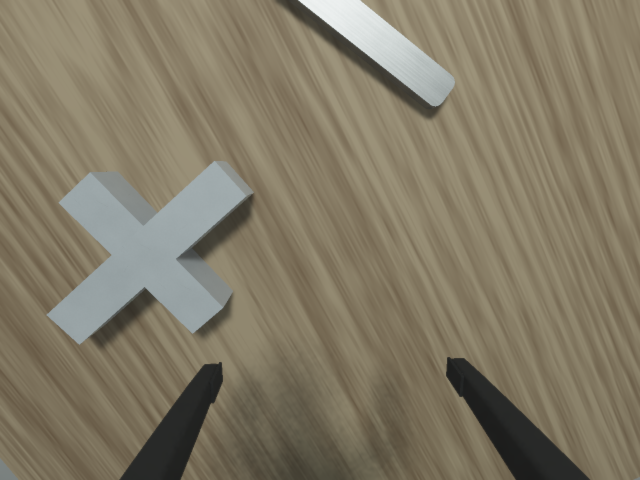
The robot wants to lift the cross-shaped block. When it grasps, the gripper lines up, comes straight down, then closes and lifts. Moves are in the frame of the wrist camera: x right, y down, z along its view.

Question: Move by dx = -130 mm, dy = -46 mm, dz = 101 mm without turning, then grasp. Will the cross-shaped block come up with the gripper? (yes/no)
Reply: yes

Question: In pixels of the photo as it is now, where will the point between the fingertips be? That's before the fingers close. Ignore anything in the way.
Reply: (144, 252)

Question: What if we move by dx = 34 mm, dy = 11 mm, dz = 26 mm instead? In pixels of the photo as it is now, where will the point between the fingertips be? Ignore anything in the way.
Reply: (400, 371)

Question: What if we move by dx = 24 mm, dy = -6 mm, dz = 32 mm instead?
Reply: (378, 335)

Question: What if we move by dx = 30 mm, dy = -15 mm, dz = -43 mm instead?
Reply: (440, 369)

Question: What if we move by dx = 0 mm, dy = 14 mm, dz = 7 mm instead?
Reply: (334, 394)

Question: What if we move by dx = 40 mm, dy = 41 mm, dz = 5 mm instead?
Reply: (425, 459)

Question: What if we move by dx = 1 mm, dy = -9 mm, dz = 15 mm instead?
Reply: (336, 337)

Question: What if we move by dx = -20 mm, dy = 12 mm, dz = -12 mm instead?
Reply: (284, 409)

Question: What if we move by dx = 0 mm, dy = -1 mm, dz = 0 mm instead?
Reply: (335, 366)
